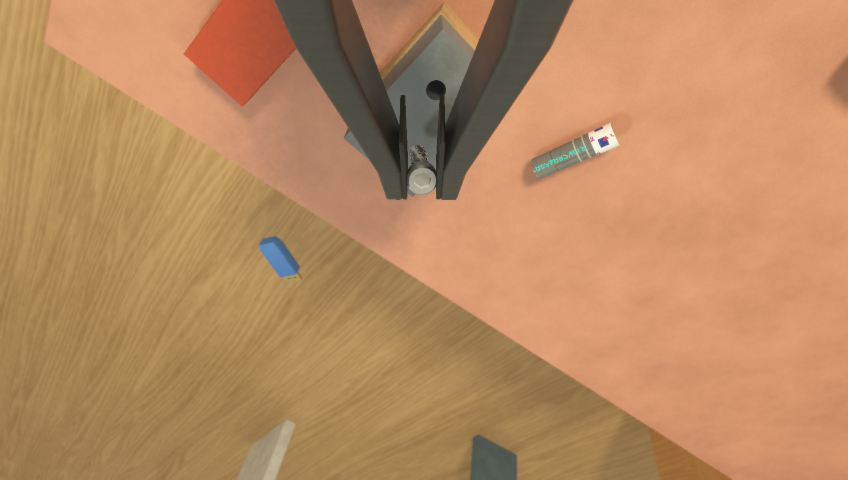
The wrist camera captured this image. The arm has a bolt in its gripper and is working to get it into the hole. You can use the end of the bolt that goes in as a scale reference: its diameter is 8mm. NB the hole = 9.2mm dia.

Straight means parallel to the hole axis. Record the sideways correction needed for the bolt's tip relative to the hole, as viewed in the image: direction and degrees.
Right, 4°
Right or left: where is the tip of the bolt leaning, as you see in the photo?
left
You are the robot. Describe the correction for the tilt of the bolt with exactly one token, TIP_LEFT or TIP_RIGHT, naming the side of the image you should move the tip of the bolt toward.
TIP_RIGHT
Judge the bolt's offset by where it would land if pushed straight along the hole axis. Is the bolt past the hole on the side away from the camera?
Yes
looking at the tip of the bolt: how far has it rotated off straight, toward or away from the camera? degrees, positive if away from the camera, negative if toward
+7°
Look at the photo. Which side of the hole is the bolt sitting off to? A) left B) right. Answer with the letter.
A
